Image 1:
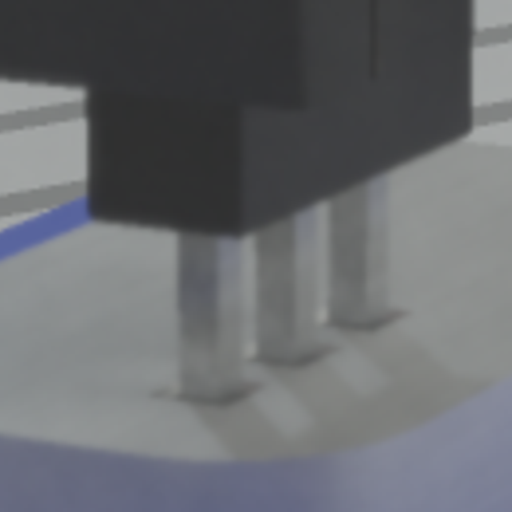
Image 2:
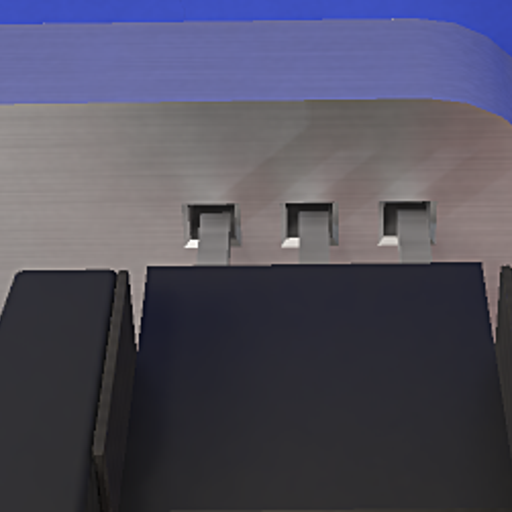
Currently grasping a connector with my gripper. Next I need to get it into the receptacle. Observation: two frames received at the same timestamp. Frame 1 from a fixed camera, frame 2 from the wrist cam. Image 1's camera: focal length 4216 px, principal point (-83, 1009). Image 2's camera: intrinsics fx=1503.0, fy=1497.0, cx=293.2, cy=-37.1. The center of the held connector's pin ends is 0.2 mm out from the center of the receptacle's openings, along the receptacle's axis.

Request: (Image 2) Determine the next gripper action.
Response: It's lined up and straight, so slide it straight in.
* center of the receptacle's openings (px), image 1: (283, 352)
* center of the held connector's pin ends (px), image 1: (286, 352)
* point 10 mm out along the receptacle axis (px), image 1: (283, 167)
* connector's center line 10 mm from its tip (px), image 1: (285, 166)
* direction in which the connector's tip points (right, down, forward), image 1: [0.04, 0.91, 0.41]
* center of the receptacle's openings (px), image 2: (309, 224)
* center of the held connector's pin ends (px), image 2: (313, 222)
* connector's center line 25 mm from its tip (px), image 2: (317, 471)
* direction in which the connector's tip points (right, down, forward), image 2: [0.00, -0.53, 0.85]
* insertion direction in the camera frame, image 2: [0.00, -0.53, 0.85]
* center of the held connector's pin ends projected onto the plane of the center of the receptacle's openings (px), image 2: (313, 221)
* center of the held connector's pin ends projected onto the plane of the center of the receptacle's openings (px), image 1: (286, 355)
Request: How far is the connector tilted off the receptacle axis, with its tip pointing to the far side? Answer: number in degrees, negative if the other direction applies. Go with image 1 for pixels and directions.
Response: 0
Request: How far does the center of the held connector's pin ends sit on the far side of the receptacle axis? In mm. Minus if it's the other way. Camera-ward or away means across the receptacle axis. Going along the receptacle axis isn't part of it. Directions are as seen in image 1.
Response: 0
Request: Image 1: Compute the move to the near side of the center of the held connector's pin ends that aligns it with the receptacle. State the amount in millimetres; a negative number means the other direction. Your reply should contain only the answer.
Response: 0
